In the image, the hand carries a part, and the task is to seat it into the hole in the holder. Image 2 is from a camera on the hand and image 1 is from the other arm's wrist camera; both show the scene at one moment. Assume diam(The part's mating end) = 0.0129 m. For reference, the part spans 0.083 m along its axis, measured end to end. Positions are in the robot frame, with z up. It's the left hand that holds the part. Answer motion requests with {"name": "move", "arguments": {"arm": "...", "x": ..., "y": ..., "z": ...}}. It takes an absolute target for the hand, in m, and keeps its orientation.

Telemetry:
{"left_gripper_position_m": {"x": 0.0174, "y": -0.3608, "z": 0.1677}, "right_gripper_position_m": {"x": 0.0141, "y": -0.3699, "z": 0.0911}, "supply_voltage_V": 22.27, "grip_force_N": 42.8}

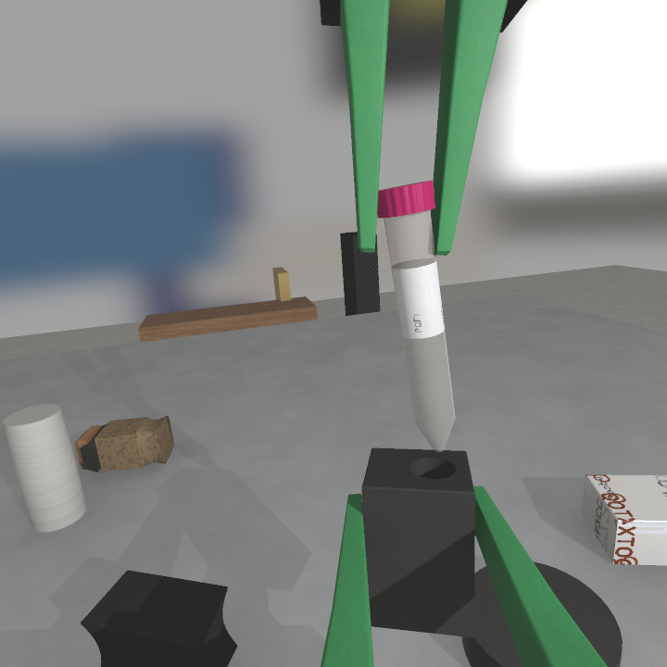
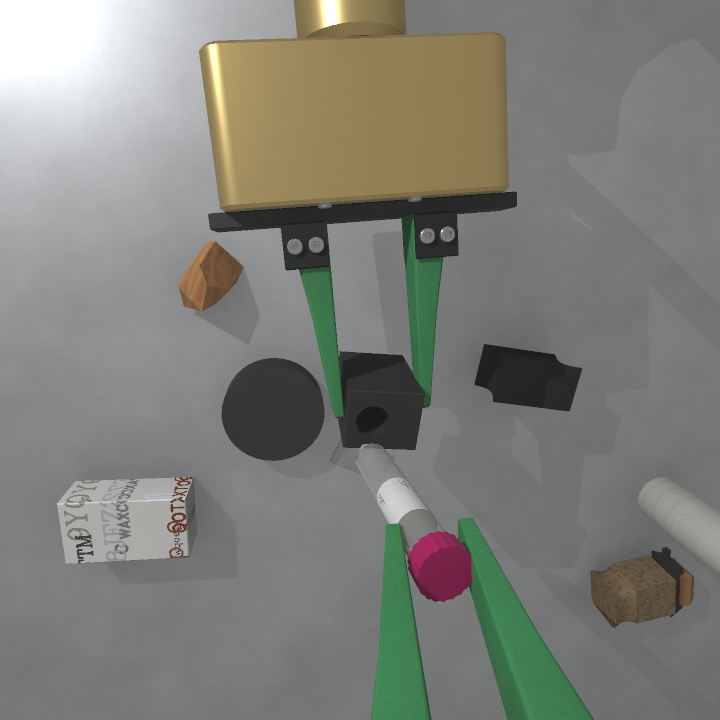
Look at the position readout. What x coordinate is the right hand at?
0.0141
